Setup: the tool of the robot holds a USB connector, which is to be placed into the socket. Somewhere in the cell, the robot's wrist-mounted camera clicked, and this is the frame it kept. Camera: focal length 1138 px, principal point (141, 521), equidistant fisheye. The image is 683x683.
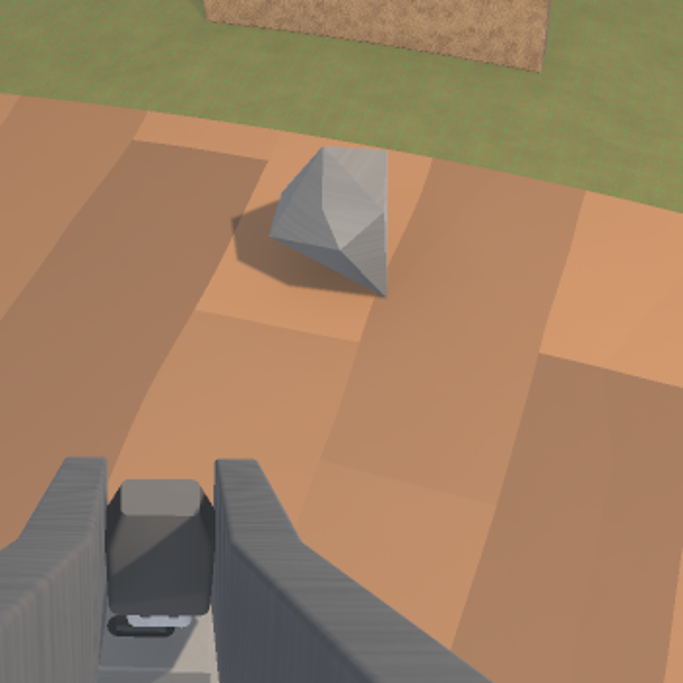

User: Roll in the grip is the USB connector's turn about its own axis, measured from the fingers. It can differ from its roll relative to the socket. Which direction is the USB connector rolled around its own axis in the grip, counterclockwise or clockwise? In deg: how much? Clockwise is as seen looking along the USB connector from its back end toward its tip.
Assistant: 0.0°
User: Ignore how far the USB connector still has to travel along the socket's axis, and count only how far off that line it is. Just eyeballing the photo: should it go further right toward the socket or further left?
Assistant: It should go further left.
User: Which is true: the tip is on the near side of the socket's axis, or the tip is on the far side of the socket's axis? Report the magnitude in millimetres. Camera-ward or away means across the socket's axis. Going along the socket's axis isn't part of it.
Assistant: 0.2 mm to the near side
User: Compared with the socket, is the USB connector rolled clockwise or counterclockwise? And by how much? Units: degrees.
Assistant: 0.7° counterclockwise
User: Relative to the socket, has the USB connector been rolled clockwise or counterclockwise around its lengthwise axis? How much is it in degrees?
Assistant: 0.7° counterclockwise
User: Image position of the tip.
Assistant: (159, 619)
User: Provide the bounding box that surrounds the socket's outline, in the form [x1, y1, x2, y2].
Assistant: [107, 615, 174, 637]
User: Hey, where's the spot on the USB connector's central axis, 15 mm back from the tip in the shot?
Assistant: (159, 559)
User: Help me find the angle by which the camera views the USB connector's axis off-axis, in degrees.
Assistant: 28.3
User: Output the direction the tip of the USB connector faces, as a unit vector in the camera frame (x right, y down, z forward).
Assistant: [0.01, 0.55, 0.84]
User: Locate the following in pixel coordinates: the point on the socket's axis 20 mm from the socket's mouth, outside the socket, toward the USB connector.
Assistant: (140, 546)
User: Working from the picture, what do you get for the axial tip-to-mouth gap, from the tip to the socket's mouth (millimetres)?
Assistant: 2.3
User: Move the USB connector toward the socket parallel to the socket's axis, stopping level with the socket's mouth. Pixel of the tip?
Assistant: (159, 627)
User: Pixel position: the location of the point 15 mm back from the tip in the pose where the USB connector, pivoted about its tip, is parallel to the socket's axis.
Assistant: (160, 559)
